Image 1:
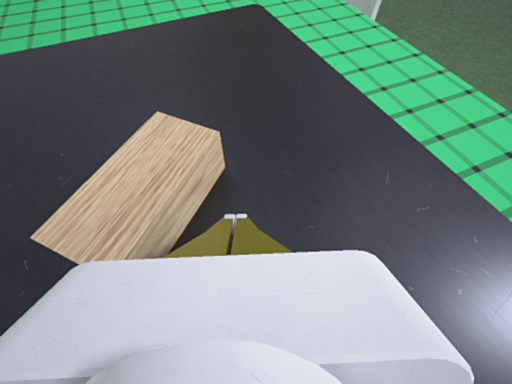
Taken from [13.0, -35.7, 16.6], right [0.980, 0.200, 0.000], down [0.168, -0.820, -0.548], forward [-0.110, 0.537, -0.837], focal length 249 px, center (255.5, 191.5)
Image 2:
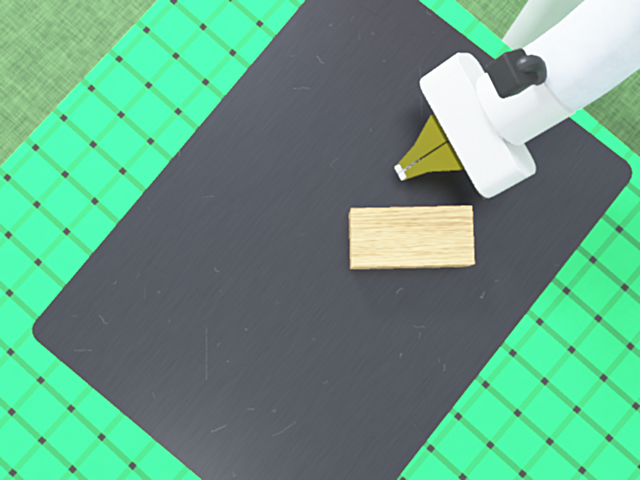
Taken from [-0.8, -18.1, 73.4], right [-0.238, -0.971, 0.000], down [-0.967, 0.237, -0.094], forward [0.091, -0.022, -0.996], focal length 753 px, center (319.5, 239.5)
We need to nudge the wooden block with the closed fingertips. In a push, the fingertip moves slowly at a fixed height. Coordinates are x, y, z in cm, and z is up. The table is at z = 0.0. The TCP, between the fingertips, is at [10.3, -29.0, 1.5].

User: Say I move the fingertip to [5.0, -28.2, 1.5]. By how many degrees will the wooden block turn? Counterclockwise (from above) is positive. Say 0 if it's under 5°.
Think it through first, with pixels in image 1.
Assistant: The push goes from [236, 225] to [166, 202].
In image 1, it goes mostly left.
The center of mass is at [149, 194]. Projected to the push's height, it's at [151, 198].
The push's line passes through the center of mass.
Pushing left, through the center of mass, slides it with almost no turn.
Answer: 0
